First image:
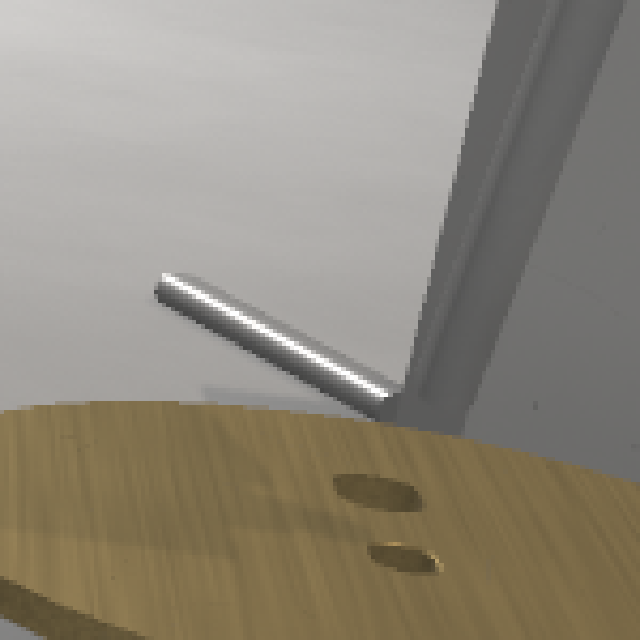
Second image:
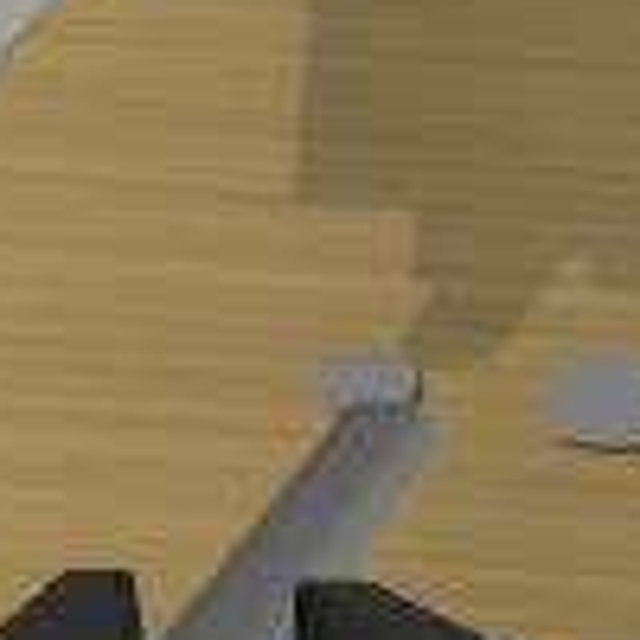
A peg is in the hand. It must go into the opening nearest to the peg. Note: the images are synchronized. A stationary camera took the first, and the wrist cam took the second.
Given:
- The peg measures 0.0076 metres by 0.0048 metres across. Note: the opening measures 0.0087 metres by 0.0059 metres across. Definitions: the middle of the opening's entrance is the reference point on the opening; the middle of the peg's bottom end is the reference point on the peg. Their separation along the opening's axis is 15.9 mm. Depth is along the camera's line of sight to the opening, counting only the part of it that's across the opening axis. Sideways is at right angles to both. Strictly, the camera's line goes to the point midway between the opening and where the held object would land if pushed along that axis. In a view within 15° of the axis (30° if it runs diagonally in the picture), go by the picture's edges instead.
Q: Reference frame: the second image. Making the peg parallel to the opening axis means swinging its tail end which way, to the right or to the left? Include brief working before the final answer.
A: Tip at x=388, y=430
50 mm back along its center line: x=241, y=630
If it were straight, that would be at x=497, y=633
The difference has a component of 223.7 px to the left
At about 16.14 px/mm, that's 223.7 / 16.14 = 13.9 mm
Its tail end leans asin(13.9 / 50) = 16° that way, so its tip points to the right
=> right
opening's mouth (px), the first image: x=404, y=557
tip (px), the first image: x=444, y=387
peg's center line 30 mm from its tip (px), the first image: x=558, y=80
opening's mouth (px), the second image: x=369, y=388
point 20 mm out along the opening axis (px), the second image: x=402, y=448
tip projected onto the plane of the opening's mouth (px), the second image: x=363, y=384
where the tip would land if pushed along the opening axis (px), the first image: x=401, y=559
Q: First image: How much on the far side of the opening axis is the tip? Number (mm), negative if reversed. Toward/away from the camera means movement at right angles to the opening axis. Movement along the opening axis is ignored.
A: -0.7
